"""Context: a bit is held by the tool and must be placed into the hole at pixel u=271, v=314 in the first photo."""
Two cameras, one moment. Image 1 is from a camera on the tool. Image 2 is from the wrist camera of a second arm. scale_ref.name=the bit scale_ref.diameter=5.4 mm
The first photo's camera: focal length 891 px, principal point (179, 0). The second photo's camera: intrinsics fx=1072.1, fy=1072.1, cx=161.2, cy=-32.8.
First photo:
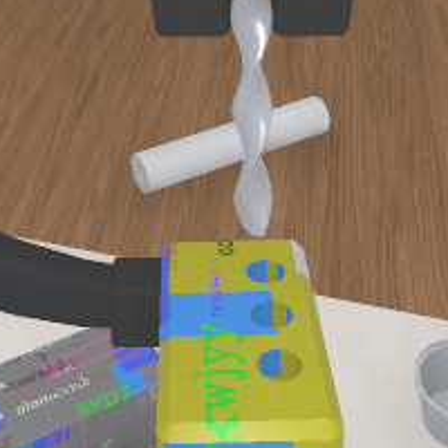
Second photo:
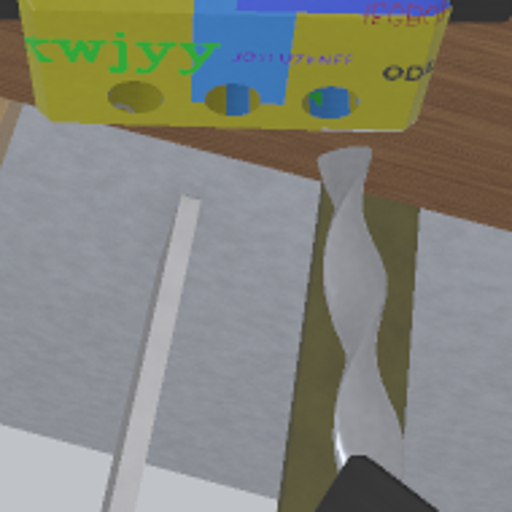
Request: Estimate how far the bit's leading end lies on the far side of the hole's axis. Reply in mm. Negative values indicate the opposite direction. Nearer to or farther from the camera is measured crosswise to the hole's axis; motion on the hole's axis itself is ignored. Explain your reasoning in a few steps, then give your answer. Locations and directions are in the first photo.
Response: The first photo: leading end at (252, 226), hole at (271, 314)
The second photo: leading end at (344, 155), hole at (232, 100)
Let g be the gap along the axis, d the offset away from the first photo's camera, and s the offset to the right in the first photo
s ≈ -2.5 mm
In the first photo it looks 11.6 mm out along the axis: 0.8 g + 0.6 d + 0.01 s = 11.6
In the second photo it looks 10.4 mm across the axis (right is positive): 0.99 d - 0.13 s = 10.4
Solving: g = 6.9 mm, d = 10.2 mm
Answer: 10.2
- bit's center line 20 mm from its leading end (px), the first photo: (251, 96)
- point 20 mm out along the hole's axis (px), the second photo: (233, 293)
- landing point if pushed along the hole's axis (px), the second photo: (339, 93)
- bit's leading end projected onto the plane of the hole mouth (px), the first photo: (253, 268)
